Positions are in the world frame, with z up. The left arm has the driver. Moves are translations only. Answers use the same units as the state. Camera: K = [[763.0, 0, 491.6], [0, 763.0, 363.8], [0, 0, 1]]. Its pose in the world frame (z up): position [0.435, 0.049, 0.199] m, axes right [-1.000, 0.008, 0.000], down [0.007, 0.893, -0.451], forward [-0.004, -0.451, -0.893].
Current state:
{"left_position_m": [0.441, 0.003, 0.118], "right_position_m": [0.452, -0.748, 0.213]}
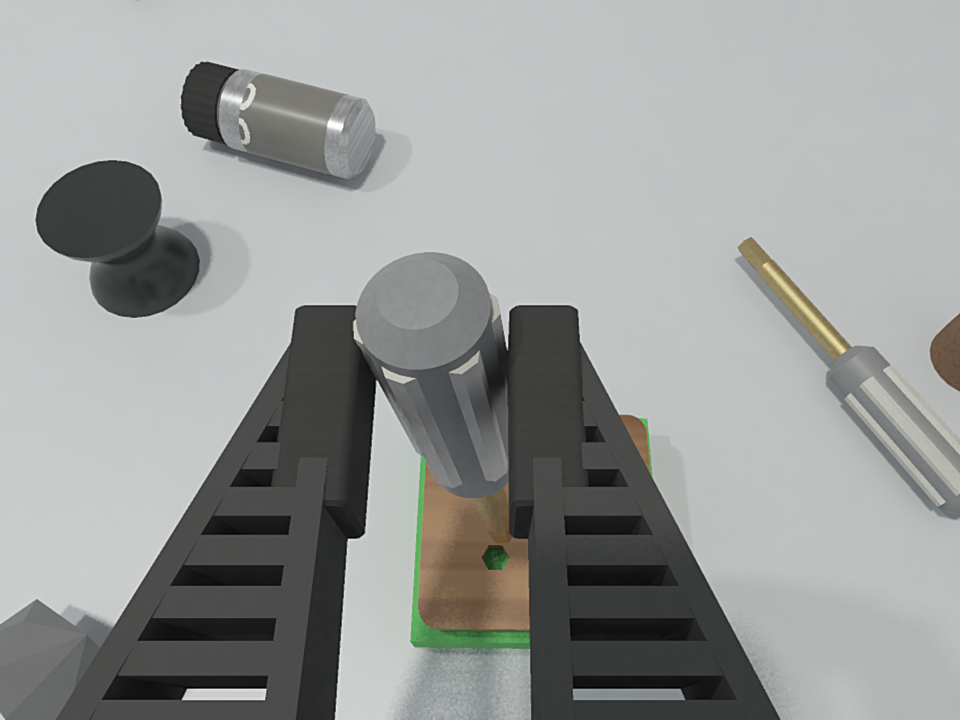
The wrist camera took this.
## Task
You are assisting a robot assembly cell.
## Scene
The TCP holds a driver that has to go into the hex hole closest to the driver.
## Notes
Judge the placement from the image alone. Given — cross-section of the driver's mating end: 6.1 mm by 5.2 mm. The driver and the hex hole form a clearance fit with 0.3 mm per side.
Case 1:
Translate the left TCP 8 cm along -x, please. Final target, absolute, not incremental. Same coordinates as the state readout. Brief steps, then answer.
Now at [0.441, 0.003, 0.118]
Move by [-0.080, 0.000, 0.000]
x: 0.441 - 0.080 = 0.361
y: 0.003 + 0.000 = 0.003
z: 0.118 + 0.000 = 0.118
Final answer: [0.361, 0.003, 0.118]
